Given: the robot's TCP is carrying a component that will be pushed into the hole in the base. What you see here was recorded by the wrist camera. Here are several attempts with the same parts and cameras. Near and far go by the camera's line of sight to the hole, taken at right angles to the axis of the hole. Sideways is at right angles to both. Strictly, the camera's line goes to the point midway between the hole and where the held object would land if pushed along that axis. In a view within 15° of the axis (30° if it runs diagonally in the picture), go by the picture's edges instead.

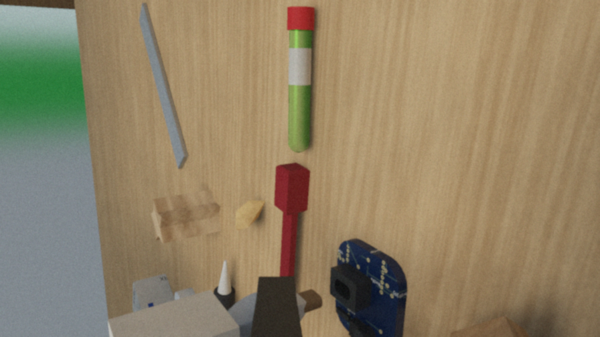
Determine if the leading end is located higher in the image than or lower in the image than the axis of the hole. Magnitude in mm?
0.2 mm higher
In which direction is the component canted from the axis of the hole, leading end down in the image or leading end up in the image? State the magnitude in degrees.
0 degrees
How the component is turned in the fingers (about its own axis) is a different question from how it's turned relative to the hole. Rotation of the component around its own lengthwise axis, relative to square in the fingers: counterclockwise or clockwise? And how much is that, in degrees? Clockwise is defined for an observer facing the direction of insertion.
0 degrees
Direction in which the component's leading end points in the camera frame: [0.84, -0.13, 0.52]

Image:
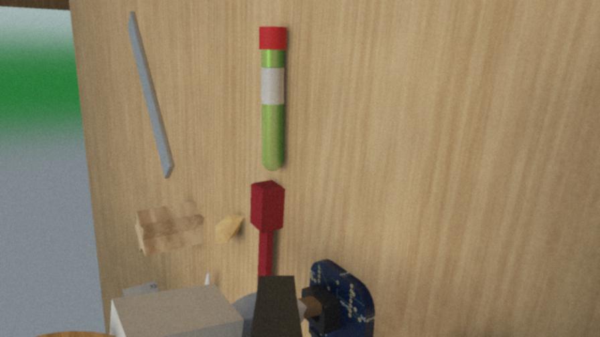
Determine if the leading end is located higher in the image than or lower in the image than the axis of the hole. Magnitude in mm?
1.6 mm higher
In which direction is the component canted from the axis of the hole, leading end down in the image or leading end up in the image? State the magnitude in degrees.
6 degrees down
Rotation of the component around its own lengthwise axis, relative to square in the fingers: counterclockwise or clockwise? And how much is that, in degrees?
0 degrees
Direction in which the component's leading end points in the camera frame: [0.83, 0.01, 0.56]

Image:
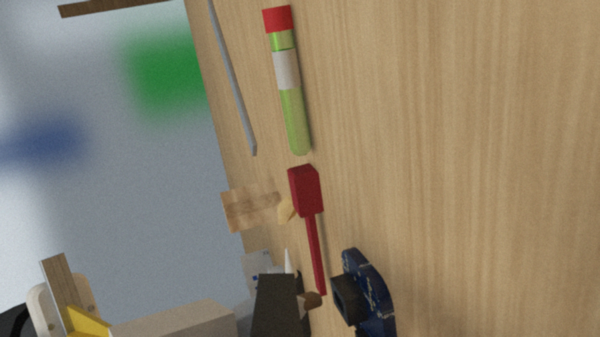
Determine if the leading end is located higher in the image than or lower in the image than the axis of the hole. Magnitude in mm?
3.4 mm higher
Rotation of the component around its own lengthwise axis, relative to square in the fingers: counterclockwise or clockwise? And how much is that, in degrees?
18 degrees counterclockwise
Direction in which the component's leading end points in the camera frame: [0.85, -0.13, 0.52]

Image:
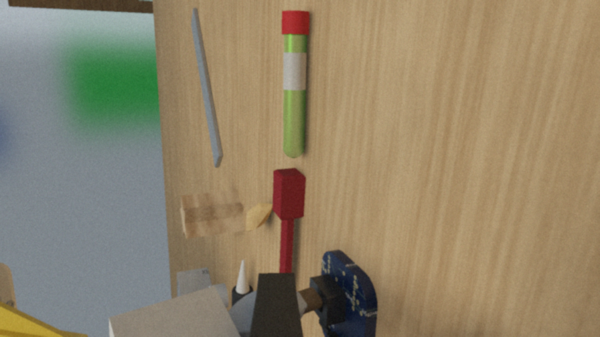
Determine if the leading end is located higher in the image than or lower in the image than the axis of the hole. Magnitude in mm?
1.4 mm higher
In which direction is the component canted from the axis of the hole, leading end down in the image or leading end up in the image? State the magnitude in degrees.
7 degrees up
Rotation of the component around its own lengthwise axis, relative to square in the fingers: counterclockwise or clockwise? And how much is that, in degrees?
21 degrees clockwise
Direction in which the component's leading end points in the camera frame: [0.83, -0.13, 0.54]

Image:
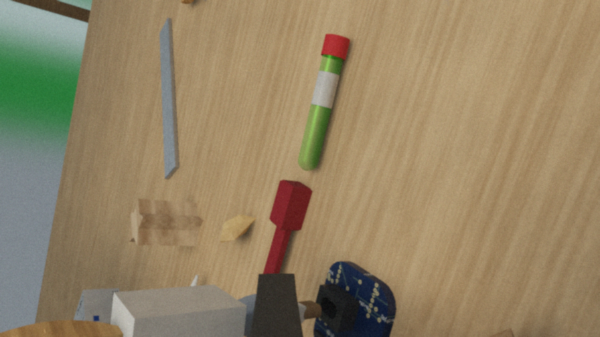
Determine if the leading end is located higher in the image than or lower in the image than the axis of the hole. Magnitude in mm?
0.1 mm higher
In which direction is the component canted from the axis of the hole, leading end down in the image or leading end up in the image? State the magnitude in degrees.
2 degrees up
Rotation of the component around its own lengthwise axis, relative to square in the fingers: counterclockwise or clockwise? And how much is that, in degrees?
11 degrees counterclockwise
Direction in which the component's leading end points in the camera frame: [0.81, 0.09, 0.58]

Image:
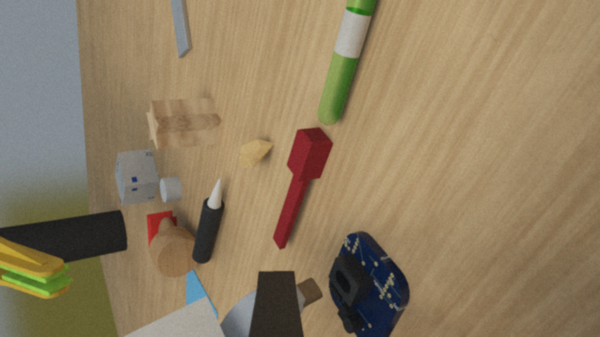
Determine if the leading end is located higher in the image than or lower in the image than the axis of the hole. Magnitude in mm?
1.0 mm higher
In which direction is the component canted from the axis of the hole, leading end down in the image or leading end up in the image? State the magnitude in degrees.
9 degrees up
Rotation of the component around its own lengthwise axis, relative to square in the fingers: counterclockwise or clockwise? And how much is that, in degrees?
21 degrees clockwise
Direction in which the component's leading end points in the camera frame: [0.87, -0.36, 0.33]

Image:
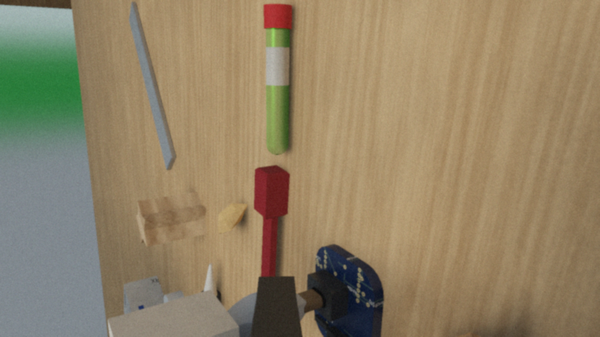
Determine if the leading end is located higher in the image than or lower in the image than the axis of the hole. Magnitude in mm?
0.0 mm
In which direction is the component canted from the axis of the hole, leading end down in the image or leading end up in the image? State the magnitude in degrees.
0 degrees
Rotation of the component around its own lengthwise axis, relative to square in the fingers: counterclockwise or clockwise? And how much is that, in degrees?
0 degrees
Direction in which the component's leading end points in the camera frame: [0.85, -0.13, 0.52]

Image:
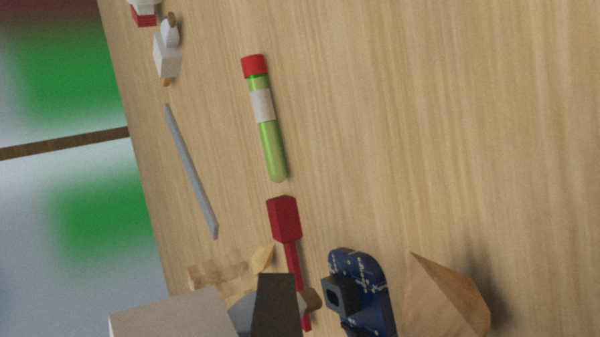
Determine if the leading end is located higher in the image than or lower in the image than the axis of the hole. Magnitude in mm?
2.0 mm higher
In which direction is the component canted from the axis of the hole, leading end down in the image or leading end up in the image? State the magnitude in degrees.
3 degrees down
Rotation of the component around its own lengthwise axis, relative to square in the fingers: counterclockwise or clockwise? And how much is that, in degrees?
21 degrees clockwise
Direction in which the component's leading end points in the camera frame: [0.85, -0.13, 0.52]
